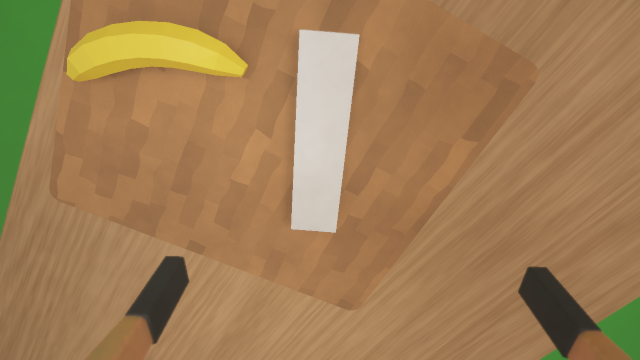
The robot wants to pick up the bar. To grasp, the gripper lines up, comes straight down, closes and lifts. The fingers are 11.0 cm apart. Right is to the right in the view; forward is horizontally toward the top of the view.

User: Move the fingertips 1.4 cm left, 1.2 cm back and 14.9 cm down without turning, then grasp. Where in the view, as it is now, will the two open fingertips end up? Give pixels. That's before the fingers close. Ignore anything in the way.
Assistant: [249, 145] and [393, 148]

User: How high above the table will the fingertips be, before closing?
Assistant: 1.5 cm

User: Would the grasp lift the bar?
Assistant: No

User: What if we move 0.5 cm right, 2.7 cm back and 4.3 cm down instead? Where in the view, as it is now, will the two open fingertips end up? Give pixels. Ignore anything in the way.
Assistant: [243, 250] and [469, 256]

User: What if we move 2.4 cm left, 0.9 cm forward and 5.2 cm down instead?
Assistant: [177, 175] and [415, 181]
